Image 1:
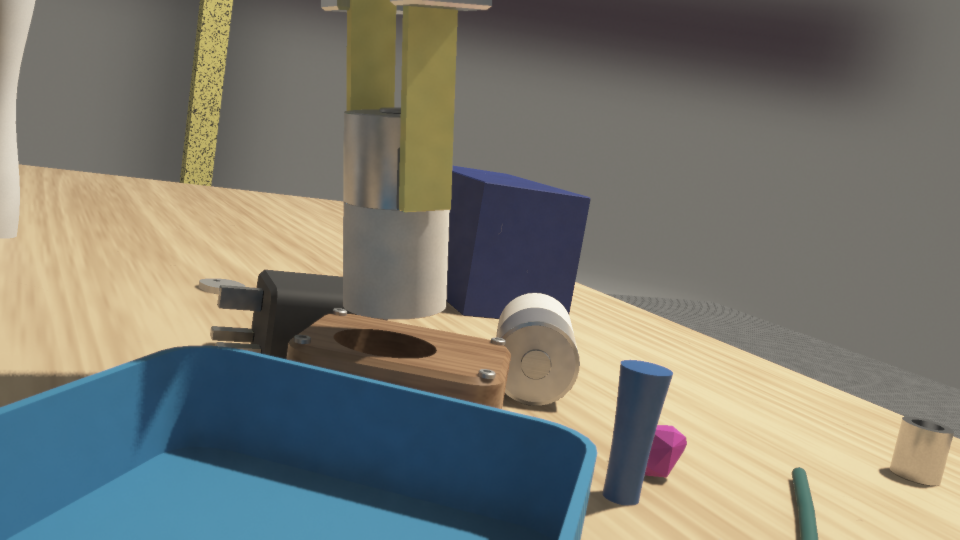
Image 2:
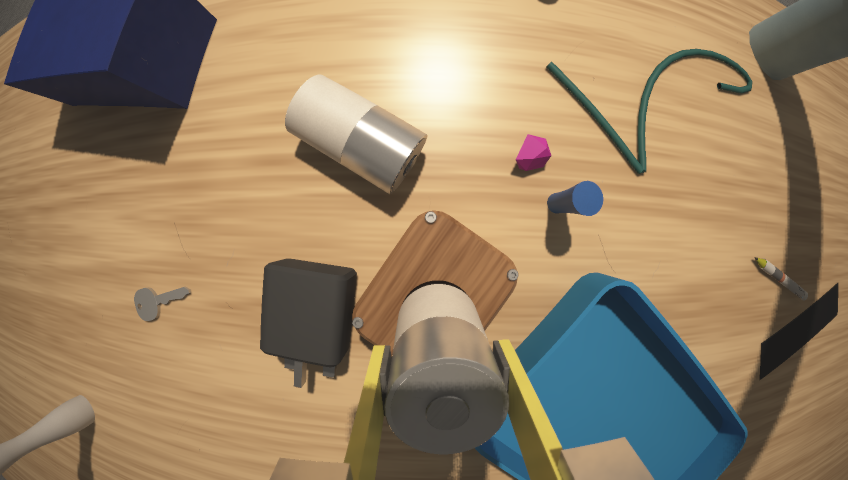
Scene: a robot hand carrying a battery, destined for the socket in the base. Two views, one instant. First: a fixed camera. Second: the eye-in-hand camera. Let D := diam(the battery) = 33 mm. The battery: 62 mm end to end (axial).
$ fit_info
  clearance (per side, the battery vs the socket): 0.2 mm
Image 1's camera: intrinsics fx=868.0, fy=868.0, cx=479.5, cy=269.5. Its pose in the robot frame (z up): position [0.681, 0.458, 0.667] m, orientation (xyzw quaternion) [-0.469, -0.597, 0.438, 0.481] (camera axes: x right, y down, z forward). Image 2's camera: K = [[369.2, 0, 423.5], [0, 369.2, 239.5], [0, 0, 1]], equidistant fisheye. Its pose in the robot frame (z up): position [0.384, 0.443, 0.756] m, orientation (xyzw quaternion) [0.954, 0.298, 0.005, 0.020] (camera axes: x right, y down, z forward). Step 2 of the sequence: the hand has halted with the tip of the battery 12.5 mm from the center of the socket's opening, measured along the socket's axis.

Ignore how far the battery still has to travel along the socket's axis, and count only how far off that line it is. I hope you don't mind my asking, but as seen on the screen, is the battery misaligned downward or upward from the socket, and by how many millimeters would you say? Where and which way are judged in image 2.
Upward, 1 mm
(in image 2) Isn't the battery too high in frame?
Yes
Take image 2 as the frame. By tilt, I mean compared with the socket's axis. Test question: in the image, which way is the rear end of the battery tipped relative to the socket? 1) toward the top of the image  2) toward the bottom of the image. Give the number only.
2
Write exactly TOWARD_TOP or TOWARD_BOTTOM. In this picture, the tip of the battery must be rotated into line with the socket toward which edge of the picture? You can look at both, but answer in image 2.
TOWARD_BOTTOM
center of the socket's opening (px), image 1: (385, 343)
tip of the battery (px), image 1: (394, 305)
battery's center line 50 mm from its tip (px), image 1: (397, 149)
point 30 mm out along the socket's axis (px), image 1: (399, 251)
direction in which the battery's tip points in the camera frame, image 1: [-0.04, 0.97, 0.23]
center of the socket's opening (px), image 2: (437, 317)
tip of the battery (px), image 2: (437, 321)
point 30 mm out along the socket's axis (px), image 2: (440, 337)
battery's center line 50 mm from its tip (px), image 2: (445, 389)
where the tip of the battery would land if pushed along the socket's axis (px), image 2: (436, 314)
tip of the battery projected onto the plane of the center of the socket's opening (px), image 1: (388, 342)
